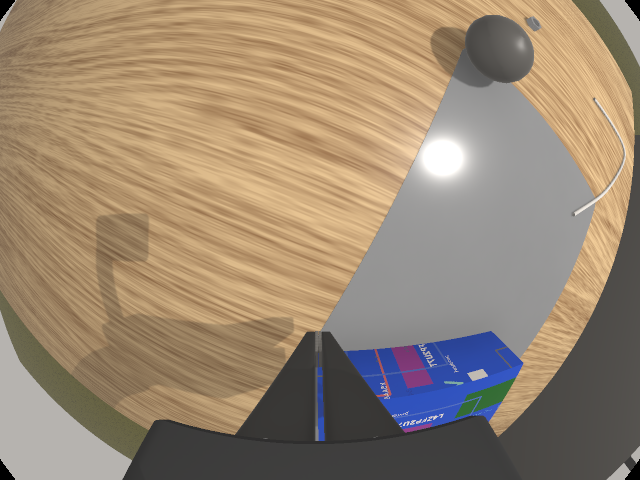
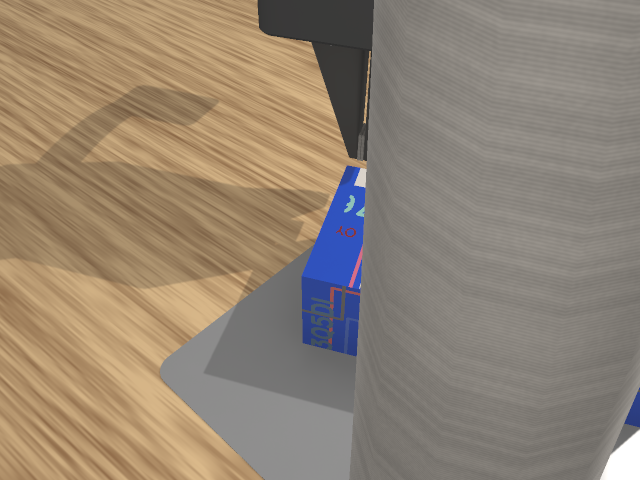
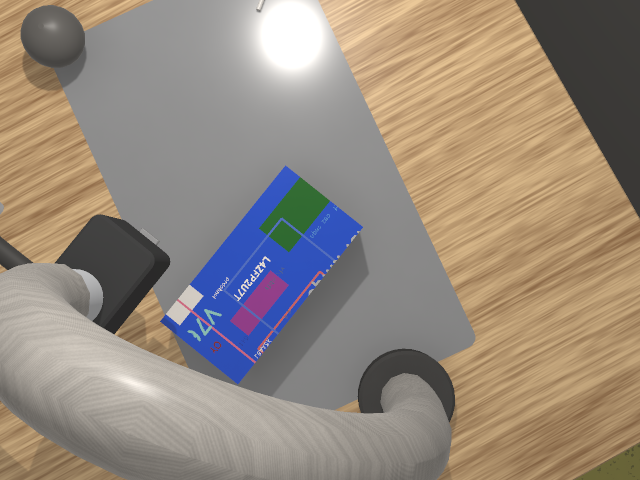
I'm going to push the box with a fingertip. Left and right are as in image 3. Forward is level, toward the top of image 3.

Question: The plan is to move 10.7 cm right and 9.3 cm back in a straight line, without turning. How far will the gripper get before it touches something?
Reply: About 3.3 cm
